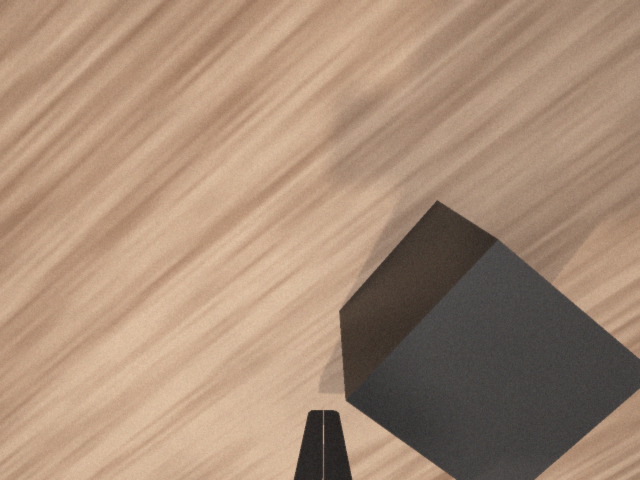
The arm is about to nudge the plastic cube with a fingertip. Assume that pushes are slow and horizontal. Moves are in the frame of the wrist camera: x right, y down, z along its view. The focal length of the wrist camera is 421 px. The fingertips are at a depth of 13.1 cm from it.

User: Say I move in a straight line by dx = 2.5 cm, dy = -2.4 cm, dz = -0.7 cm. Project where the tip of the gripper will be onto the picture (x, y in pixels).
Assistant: (408, 343)

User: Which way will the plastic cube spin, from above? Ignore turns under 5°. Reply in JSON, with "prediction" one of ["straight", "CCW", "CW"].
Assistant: {"prediction": "straight"}
